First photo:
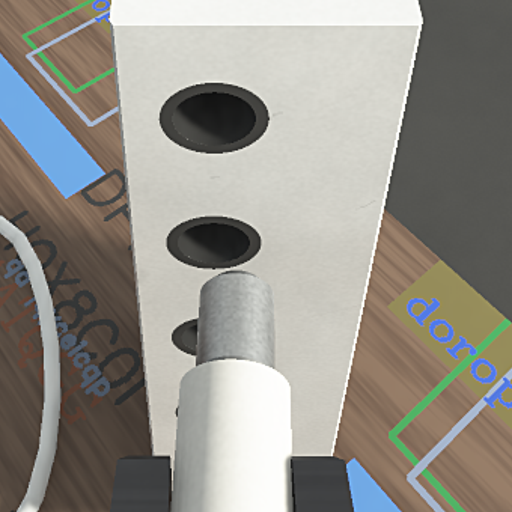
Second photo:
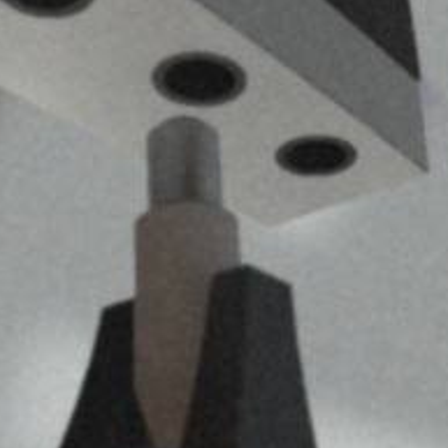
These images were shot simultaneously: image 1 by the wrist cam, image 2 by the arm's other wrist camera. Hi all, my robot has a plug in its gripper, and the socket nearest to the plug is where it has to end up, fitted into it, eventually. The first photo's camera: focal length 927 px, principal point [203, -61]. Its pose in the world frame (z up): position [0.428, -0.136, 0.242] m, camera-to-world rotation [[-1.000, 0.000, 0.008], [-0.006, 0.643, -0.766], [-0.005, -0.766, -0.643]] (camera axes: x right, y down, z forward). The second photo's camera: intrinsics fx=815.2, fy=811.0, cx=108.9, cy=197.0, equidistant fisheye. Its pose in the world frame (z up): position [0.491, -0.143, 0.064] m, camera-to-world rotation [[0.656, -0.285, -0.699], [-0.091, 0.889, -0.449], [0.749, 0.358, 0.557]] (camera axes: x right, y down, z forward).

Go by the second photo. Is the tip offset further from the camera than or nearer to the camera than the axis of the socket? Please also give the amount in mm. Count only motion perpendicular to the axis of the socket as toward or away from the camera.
2 mm further
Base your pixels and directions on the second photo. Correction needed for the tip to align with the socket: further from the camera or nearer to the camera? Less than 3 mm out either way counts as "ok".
ok
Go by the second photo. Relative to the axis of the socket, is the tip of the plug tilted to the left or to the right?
left
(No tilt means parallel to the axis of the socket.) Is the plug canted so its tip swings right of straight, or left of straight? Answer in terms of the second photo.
Left
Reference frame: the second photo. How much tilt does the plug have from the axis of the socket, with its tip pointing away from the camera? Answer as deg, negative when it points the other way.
-1
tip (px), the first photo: [237, 285]
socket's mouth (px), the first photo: [213, 243]
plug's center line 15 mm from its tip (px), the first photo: [234, 397]
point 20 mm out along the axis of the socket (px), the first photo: [214, 391]
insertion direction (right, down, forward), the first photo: [0.01, -0.64, 0.77]
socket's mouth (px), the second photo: [199, 80]
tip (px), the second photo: [182, 129]
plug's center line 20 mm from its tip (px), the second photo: [187, 269]
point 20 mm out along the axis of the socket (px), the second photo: [193, 213]
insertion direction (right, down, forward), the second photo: [0.09, -0.89, 0.45]
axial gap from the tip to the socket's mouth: 6 mm
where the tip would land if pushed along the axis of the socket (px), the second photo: [184, 89]
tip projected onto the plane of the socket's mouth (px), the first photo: [236, 242]
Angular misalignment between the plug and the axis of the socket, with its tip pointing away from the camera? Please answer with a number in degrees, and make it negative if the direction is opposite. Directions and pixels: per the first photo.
+4
